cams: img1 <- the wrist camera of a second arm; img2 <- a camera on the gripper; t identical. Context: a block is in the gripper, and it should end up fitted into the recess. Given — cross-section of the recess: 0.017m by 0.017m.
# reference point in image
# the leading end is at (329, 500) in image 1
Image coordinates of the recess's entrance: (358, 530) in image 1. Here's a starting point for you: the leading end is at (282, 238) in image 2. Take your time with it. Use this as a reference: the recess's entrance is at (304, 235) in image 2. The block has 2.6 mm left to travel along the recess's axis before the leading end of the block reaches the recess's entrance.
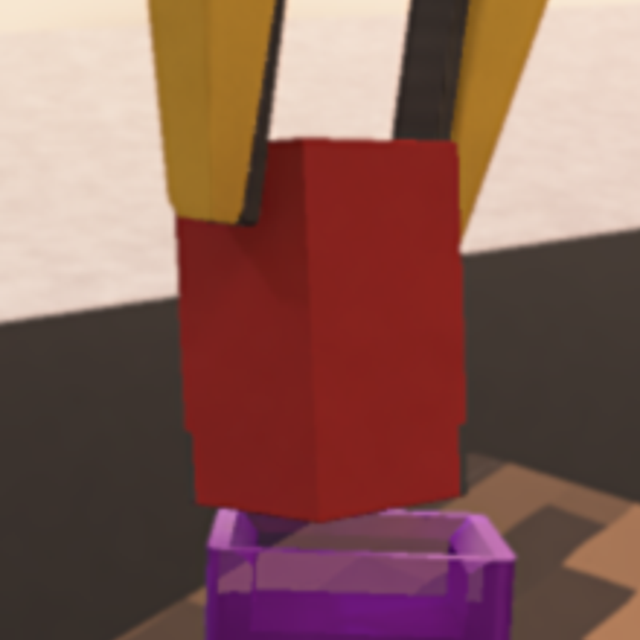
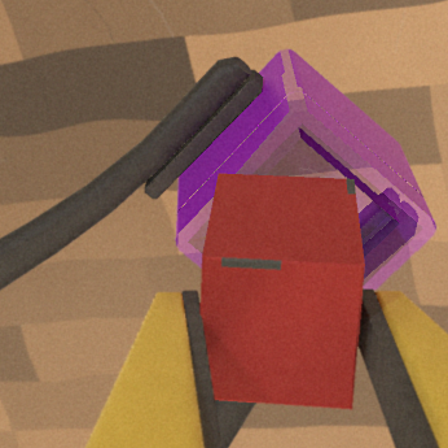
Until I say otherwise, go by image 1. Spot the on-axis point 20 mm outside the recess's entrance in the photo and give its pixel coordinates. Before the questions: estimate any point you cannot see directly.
(371, 289)

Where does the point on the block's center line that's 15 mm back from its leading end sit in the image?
(321, 317)

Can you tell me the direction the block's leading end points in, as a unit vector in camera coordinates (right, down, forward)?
[0.02, 0.99, 0.16]

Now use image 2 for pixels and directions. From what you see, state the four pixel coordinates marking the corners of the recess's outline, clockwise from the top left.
(302, 143), (402, 229), (306, 320), (208, 240)

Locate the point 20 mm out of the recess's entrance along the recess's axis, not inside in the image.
(318, 305)

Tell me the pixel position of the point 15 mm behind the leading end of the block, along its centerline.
(280, 284)

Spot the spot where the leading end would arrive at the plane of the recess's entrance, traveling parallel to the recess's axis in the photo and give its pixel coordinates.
(280, 230)

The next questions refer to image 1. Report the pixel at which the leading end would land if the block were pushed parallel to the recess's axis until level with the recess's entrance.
(327, 531)

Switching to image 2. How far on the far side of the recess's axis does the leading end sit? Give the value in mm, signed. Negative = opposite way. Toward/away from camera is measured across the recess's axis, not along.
-1.2

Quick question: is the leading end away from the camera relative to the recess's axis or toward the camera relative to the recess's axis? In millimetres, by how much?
1.2 mm toward

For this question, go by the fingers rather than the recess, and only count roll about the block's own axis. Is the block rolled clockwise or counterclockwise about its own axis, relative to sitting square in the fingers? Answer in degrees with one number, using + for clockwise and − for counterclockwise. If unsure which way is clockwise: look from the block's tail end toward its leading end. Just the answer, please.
0.4

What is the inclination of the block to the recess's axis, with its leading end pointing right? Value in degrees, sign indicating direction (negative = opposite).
3.7

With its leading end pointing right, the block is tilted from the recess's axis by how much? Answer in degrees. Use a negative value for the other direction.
3.7

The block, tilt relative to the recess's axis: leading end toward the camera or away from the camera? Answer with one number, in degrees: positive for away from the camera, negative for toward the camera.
3.5

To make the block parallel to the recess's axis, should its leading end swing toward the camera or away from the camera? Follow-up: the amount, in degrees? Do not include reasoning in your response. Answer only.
3.5° toward
